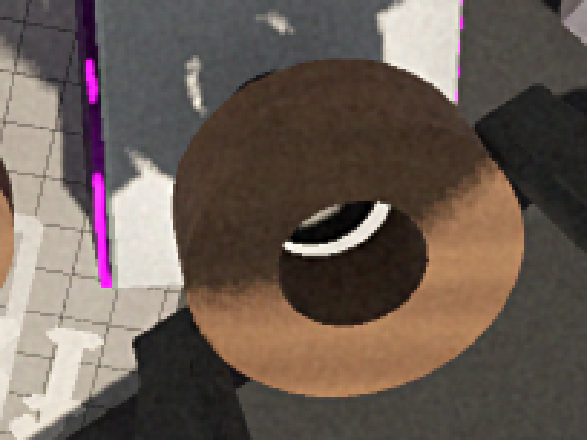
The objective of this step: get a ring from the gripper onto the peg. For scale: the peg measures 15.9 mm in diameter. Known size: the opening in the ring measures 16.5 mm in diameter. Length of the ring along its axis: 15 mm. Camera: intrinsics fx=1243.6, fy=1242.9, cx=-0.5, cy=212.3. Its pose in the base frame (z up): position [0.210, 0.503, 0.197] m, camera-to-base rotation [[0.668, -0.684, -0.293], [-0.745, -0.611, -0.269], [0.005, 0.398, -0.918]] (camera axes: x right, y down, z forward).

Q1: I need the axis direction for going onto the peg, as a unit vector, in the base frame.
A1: [0.00, 0.00, -1.00]
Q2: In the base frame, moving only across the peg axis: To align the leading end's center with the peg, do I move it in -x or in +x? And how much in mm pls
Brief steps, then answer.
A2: Move right ≈ 0.1 mm, along [0.67, -0.74, 0.00]
Move down in the image ≈ 0.2 mm, along [-0.74, -0.67, 0.00]
x: 0.1 × 0.67 + 0.2 × -0.74 = -0.1 mm
Final answer: -x, 0.1 mm
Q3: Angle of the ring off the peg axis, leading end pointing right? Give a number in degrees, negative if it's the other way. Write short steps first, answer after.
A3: Leading end at [323, 197]
10 mm back along its center line: [342, 241]
If it were straight, that would be at [345, 231]
The difference has a component of 1.6 px left
At about 8.76 px/mm, that's 1.6 / 8.76 = 0.2 mm
Its back end leans asin(0.2 / 10) = 1° that way, so its leading end points right
Final answer: 1
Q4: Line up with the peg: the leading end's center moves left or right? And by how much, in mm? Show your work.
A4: Leading end at [323, 197], peg at [317, 187]
Gap along the axis ≈ 3.7 mm
Pushed straight on, it lands at [316, 186]
Its miss has a component of 0.6 px left
Scale that way ≈ 8.06 px/mm
Offset = 0.6 / 8.06 = 0.1 mm
Final answer: right, 0.1 mm
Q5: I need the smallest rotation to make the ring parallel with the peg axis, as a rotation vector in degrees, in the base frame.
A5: [-4, 6, 0]
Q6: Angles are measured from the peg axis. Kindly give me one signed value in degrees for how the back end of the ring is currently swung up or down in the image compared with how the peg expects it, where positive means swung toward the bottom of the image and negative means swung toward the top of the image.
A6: +7°
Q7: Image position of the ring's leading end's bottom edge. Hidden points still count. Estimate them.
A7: [304, 321]
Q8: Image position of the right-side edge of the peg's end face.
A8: [381, 187]
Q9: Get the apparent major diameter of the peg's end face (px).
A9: 132 px
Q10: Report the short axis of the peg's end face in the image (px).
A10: 115 px
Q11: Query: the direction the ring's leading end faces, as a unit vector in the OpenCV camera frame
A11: [0.01, -0.51, 0.86]
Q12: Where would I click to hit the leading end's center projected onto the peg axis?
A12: [324, 199]
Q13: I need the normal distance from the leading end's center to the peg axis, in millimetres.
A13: 0.2 mm
